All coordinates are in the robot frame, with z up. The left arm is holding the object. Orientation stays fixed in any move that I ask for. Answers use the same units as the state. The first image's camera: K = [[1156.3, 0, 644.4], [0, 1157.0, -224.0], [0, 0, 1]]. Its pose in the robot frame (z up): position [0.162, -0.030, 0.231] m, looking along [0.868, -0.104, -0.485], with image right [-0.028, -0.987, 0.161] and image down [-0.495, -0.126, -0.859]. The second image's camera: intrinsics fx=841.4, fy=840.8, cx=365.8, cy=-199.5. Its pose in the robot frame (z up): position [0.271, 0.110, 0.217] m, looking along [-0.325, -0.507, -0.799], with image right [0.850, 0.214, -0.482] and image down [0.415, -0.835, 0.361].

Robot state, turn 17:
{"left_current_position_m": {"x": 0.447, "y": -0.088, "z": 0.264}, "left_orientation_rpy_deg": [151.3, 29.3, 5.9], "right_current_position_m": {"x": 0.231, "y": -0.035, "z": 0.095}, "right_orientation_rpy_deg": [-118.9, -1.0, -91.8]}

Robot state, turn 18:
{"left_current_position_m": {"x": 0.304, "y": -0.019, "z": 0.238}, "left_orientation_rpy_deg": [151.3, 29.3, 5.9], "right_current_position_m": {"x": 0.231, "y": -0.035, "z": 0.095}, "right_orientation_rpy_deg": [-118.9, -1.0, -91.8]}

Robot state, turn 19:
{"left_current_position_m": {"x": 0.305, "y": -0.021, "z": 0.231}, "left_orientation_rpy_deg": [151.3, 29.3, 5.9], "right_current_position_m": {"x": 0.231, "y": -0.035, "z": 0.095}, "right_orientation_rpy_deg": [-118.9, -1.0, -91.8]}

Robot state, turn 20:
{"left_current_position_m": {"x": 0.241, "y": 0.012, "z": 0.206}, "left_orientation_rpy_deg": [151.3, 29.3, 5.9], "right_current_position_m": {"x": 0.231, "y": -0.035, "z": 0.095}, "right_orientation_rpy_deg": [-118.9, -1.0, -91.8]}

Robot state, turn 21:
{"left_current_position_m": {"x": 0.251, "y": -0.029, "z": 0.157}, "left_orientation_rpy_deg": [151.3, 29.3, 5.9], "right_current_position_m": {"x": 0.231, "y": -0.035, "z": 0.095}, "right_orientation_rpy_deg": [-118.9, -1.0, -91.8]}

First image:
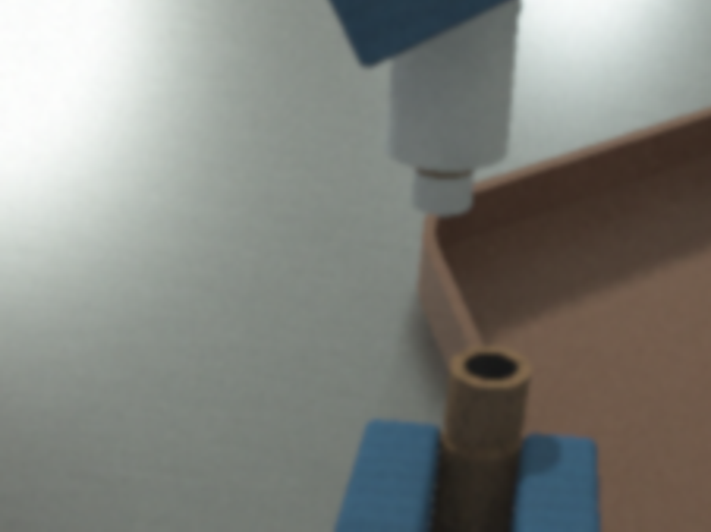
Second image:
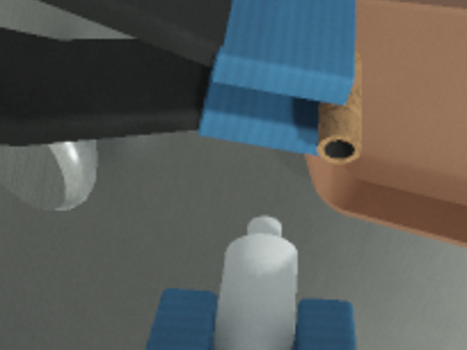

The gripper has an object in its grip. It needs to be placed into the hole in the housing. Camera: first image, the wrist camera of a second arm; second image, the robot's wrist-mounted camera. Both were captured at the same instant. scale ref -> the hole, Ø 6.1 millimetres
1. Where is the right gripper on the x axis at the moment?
0.231
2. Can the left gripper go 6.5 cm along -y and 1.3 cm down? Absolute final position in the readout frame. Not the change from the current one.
{"x": 0.251, "y": -0.094, "z": 0.144}
